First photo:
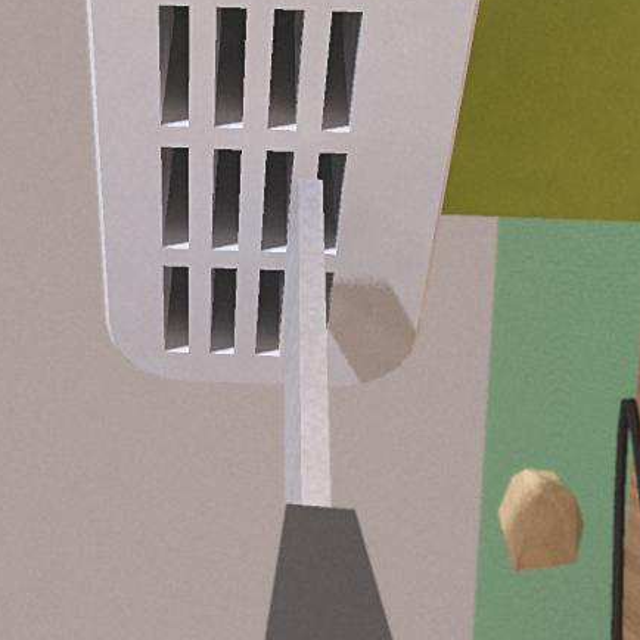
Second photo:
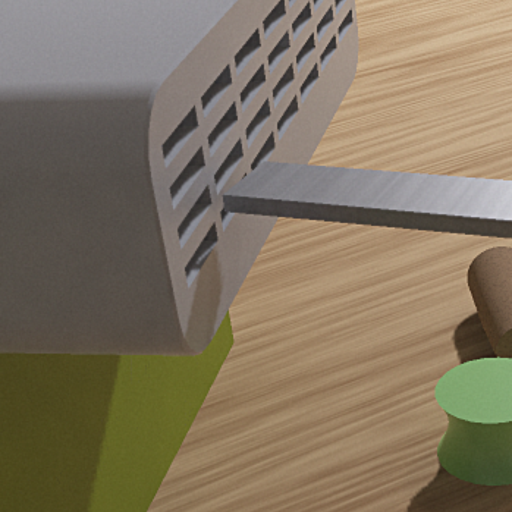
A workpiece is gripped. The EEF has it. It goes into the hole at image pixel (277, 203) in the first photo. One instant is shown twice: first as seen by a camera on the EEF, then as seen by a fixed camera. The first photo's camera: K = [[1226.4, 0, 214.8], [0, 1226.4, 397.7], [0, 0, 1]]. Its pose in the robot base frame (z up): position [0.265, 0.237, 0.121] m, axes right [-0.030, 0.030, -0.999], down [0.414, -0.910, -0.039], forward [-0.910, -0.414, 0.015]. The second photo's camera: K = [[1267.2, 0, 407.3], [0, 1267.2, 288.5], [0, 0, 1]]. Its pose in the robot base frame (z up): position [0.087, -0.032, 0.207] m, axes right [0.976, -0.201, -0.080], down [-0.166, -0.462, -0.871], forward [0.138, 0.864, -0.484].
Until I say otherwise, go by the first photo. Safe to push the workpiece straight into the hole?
No. Tilt the workpiece's tail end 11° to the near side, pivoting on its leading end. Roll it 3° counterclockwise, as seen from its tail end. Move the workpiece 3.7 mm left and 1.3 mm to the near side. Then guide it straight in.
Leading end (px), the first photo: (302, 220)
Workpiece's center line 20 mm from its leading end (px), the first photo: (304, 330)
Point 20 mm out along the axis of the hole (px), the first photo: (276, 291)
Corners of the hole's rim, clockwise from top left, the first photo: (266, 150), (294, 151), (286, 252), (260, 251)
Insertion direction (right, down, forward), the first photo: [0.04, -0.71, 0.71]
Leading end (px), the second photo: (244, 185)
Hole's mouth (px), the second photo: (229, 165)
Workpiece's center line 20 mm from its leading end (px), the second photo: (342, 194)
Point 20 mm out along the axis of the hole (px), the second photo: (333, 164)
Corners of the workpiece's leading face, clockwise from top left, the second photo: (221, 194), (263, 161), (264, 177), (224, 211)
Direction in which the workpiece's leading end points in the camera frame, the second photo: [-0.94, -0.10, 0.32]
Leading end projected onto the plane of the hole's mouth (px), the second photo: (230, 185)
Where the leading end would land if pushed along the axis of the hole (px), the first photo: (302, 209)
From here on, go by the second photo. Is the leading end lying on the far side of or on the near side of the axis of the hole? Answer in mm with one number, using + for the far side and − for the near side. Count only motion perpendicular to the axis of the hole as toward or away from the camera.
0.6
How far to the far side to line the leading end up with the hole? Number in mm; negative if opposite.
-0.6
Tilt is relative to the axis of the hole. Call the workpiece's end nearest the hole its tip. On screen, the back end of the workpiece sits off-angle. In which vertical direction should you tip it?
Up
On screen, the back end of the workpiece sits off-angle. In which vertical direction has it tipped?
Down
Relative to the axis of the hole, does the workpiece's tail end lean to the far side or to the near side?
Near side
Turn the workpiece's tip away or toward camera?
toward
